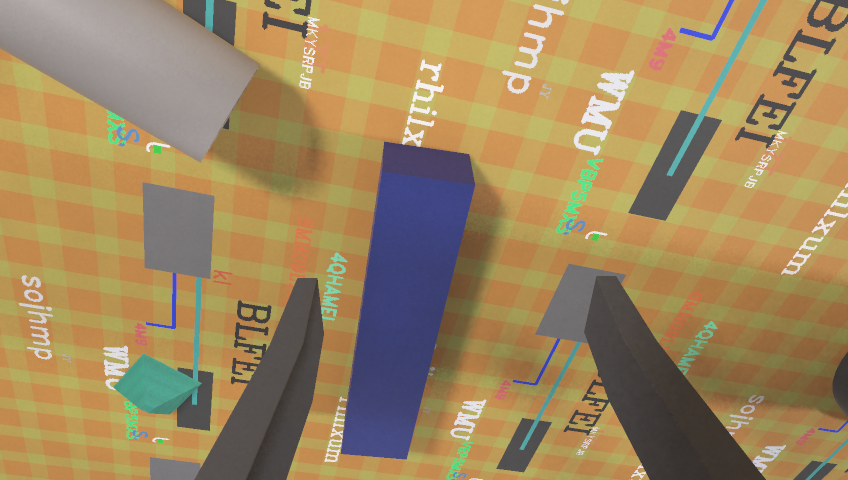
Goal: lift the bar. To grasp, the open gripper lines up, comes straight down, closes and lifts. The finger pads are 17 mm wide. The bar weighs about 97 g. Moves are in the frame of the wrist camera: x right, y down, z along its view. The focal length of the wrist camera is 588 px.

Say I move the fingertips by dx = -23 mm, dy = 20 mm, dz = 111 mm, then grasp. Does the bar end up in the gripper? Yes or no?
Yes

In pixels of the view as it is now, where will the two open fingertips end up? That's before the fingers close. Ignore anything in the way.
(311, 325) and (457, 324)
